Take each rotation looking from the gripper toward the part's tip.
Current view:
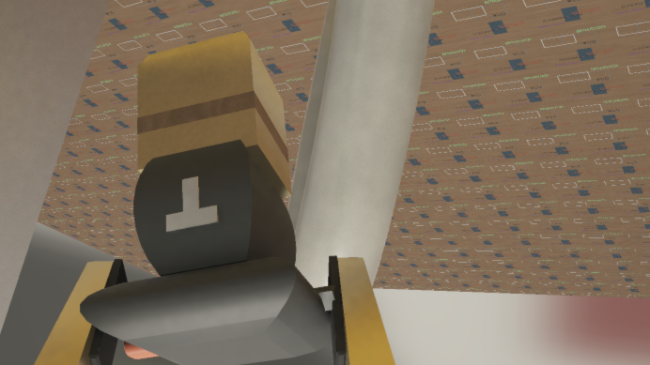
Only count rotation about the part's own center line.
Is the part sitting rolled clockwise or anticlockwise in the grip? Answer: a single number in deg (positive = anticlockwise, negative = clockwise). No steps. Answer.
15
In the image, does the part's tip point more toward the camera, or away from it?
away
